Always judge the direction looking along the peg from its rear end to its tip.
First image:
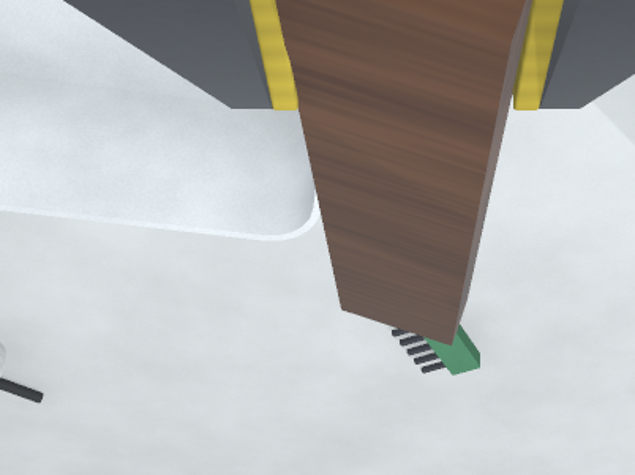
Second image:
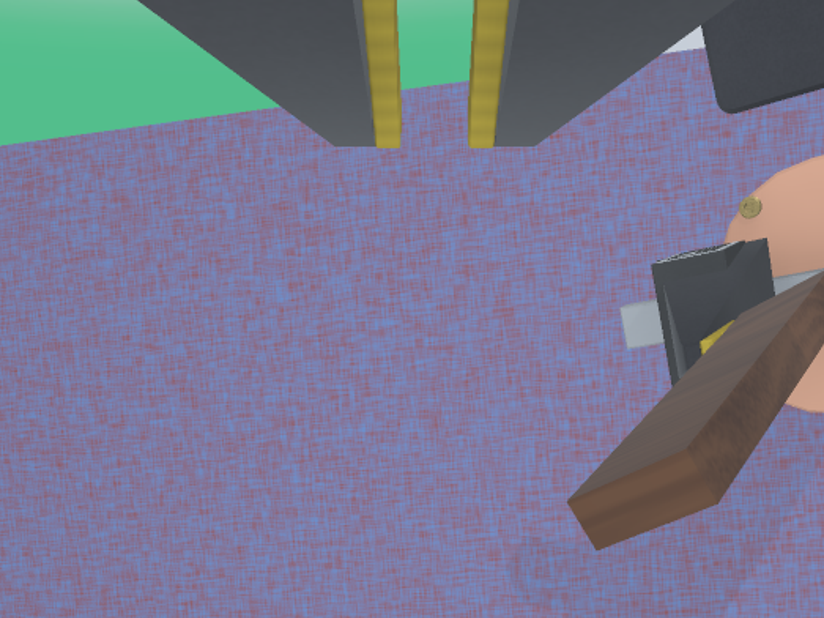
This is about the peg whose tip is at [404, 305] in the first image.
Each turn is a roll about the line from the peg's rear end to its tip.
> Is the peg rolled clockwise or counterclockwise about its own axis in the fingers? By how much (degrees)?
clockwise, 19 degrees

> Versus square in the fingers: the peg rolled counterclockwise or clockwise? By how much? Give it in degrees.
clockwise, 19 degrees

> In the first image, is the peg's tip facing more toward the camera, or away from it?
away
